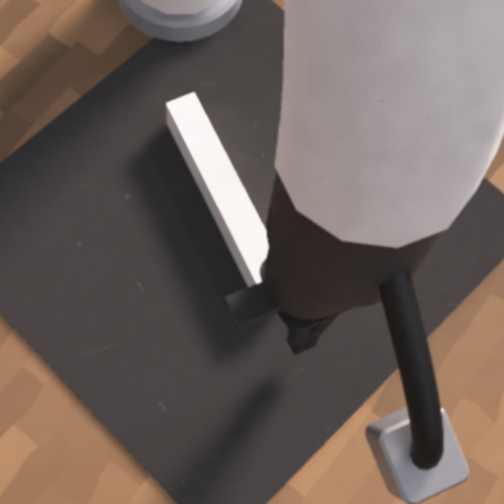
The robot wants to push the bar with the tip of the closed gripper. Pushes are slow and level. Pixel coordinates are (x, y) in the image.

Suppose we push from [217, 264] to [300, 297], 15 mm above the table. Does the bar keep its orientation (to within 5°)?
No

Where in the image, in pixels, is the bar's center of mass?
[226, 199]

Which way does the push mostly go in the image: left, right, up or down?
right
